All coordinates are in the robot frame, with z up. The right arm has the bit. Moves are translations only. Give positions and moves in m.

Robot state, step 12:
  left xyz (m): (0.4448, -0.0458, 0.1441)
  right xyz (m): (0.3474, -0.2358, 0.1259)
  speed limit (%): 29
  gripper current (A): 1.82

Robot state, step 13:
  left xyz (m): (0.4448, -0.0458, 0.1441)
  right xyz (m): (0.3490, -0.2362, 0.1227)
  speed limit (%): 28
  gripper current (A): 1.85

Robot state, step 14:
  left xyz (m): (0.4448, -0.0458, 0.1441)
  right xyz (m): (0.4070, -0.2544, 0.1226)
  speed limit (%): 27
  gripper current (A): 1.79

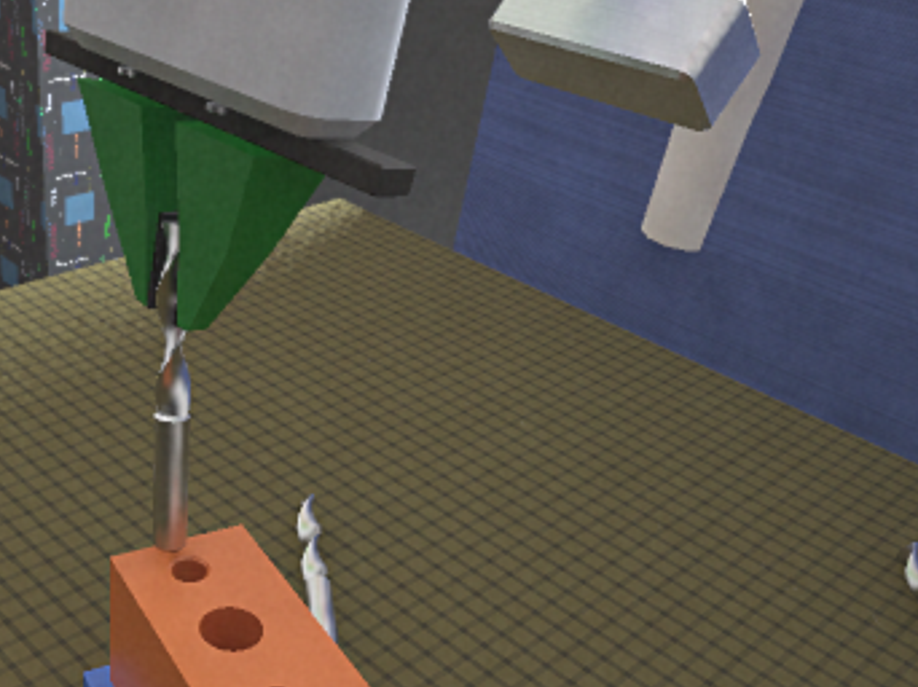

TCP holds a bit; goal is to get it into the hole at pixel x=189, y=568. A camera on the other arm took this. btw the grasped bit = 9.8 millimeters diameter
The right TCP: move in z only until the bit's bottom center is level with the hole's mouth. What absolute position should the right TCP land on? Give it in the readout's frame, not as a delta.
(0.4070, -0.2544, 0.1216)
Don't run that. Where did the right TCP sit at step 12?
(0.3474, -0.2358, 0.1259)
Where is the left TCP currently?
(0.4448, -0.0458, 0.1441)
